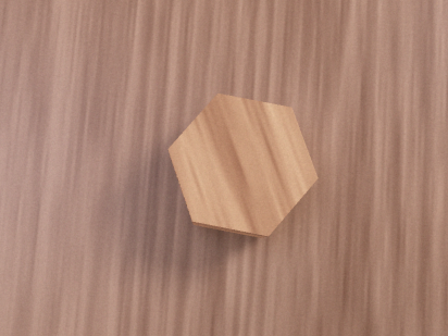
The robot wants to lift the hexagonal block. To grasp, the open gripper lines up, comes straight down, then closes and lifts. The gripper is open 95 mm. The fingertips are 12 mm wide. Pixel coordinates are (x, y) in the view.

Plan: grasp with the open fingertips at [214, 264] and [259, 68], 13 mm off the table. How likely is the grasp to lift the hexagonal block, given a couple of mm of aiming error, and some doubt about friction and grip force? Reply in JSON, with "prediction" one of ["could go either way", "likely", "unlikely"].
{"prediction": "likely"}
